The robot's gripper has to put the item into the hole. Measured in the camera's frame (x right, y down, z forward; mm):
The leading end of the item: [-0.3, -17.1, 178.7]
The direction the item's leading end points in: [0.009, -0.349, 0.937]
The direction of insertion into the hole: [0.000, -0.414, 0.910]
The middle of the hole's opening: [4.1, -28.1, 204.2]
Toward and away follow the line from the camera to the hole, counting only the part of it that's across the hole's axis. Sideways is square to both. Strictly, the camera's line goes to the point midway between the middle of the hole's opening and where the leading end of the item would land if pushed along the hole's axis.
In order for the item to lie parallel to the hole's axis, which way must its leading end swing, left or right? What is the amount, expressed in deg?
0 degrees
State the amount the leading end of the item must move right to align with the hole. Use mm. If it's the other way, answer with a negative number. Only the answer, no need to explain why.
+4.4
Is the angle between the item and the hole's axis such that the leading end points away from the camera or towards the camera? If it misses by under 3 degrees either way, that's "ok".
Away
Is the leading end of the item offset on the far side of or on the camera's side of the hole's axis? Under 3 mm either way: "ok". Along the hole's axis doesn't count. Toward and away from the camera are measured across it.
ok
